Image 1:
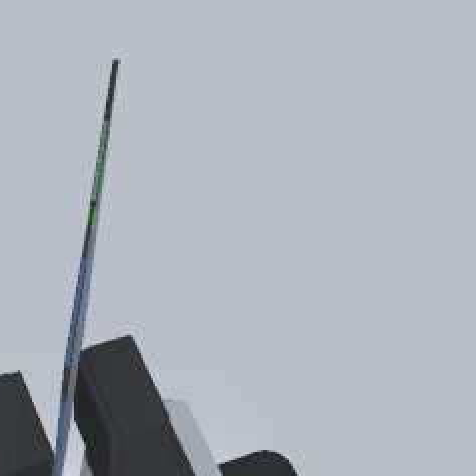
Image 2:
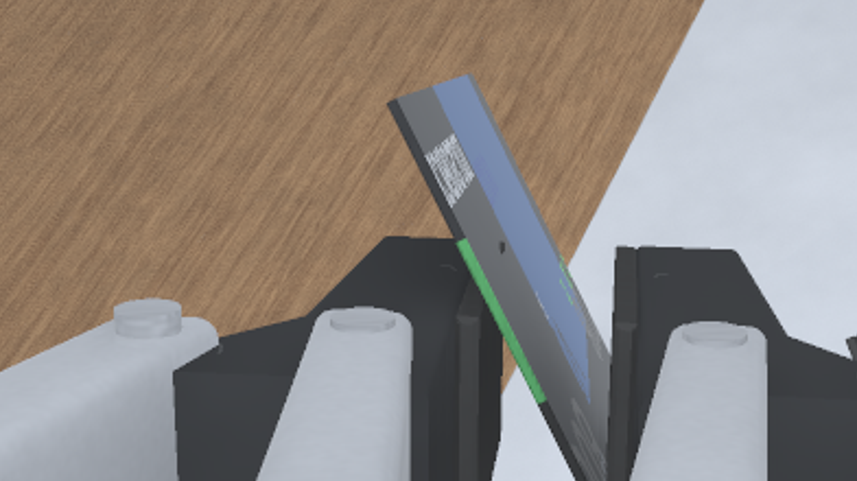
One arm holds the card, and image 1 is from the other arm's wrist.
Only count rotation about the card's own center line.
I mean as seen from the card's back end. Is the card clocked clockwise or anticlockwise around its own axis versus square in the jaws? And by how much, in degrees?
28° anticlockwise
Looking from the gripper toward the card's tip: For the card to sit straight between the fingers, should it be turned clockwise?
yes
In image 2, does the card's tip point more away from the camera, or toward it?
away
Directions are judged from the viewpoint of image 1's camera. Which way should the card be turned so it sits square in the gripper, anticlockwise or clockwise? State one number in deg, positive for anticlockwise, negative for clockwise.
28
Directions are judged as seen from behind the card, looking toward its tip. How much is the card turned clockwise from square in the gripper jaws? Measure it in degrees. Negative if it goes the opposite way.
-28
